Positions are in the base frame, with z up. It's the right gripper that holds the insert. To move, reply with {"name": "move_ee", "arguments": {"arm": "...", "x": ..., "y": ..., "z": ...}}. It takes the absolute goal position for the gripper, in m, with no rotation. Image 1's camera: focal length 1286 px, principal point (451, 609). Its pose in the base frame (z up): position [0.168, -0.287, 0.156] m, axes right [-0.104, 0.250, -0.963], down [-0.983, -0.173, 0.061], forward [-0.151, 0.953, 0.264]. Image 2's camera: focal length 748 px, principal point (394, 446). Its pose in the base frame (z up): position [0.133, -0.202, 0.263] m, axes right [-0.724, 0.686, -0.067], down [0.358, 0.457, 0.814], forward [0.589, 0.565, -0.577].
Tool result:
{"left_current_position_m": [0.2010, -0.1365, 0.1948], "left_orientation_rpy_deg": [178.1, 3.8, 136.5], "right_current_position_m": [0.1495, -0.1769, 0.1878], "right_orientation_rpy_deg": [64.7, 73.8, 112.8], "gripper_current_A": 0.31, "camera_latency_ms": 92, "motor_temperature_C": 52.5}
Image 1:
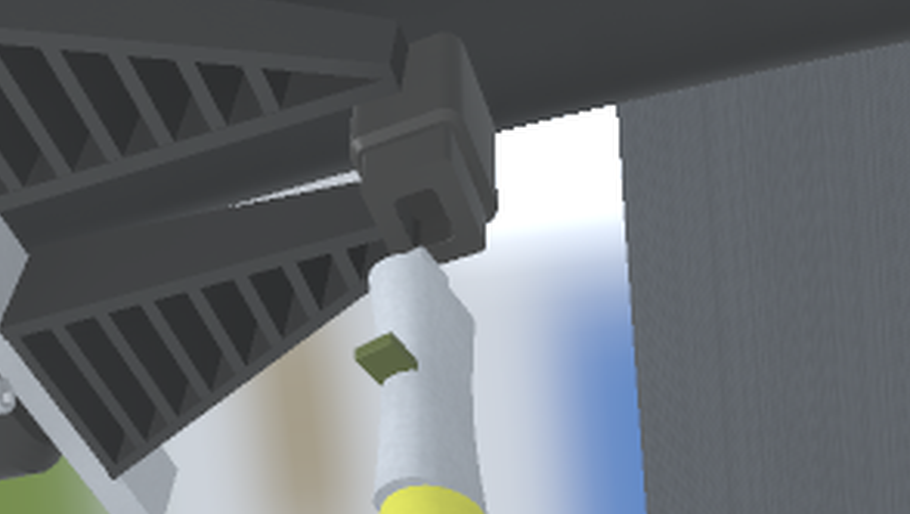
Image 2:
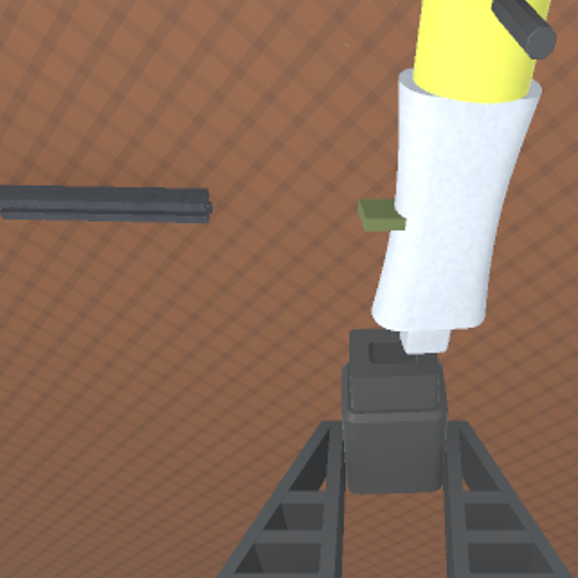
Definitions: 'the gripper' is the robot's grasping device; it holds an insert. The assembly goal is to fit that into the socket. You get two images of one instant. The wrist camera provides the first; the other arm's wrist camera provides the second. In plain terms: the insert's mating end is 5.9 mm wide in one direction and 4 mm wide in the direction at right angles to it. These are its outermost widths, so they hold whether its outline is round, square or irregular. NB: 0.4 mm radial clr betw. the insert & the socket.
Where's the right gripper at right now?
[0.1495, -0.1769, 0.1878]

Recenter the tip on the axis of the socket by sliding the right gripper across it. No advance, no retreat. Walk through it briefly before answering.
Now at [0.1495, -0.1769, 0.1878]
Move by [0.0031, -0.0027, -0.0014]
x: 0.1495 + 0.0031 = 0.1526
y: -0.1769 - 0.0027 = -0.1796
z: 0.1878 - 0.0014 = 0.1864
Answer: {"name": "move_ee", "arguments": {"arm": "right", "x": 0.1526, "y": -0.1796, "z": 0.1864}}

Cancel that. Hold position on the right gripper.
{"name": "move_ee", "arguments": {"arm": "right", "x": 0.1495, "y": -0.1769, "z": 0.1878}}
